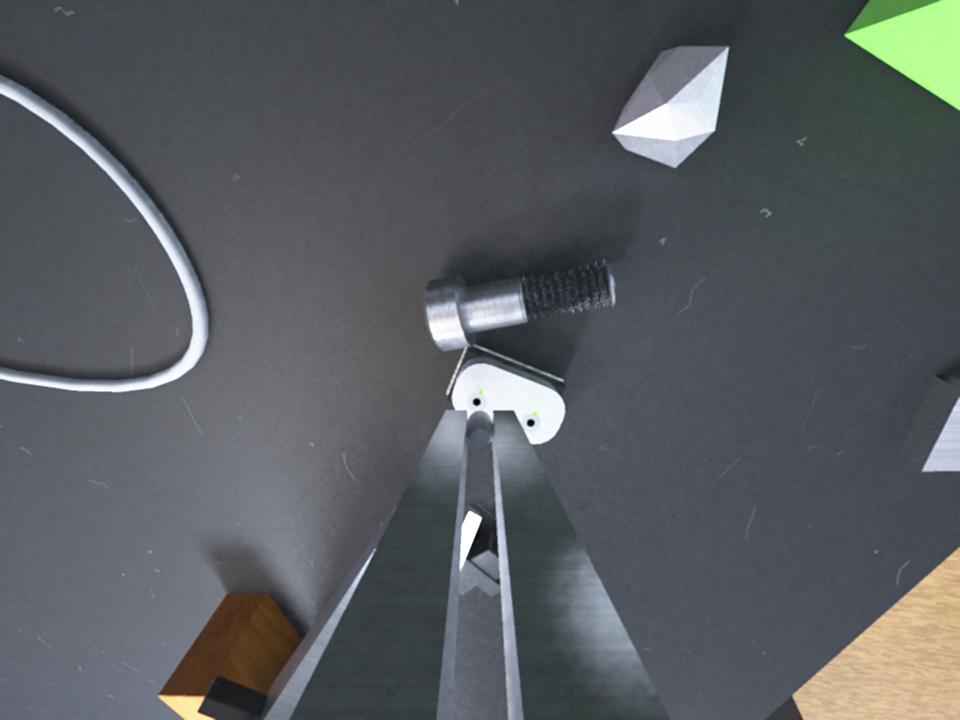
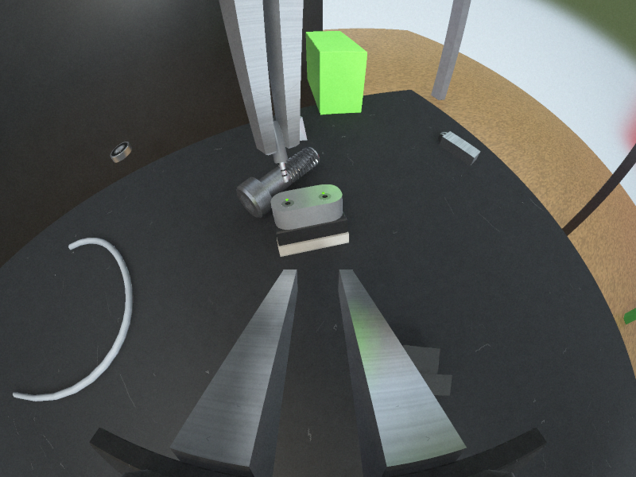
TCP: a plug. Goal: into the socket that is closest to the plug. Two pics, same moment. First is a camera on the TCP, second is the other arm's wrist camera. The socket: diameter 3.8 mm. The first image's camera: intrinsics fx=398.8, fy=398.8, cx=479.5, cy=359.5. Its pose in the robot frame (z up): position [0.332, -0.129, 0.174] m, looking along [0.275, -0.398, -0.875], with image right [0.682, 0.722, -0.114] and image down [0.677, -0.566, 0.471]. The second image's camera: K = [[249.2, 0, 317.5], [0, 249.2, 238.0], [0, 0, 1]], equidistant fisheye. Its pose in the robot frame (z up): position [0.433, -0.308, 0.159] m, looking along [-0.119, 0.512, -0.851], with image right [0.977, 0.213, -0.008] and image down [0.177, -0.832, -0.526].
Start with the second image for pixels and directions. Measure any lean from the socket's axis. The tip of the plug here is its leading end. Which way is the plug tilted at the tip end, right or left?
Right
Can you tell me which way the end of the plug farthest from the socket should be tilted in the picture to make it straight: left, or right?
Right
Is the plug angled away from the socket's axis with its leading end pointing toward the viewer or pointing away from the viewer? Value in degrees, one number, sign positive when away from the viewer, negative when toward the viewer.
-9
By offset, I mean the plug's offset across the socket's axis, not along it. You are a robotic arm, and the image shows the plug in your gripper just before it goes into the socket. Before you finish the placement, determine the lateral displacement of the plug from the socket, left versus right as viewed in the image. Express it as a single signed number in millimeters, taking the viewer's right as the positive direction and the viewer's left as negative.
+1.3 mm
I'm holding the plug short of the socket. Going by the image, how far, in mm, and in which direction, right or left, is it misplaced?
1.3 mm, right
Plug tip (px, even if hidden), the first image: (479,415)
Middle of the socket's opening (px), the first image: (476,402)
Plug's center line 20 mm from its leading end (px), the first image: (479,425)
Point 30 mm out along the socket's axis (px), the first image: (476,427)
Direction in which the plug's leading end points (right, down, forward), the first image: [0.00, -0.03, 1.00]
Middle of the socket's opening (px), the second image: (287,203)
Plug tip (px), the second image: (286,181)
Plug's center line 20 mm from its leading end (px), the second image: (279,151)
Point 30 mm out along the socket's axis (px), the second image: (280,162)
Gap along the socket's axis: 16.1 mm
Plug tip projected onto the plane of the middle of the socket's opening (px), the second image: (289,202)
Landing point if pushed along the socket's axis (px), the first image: (479,402)
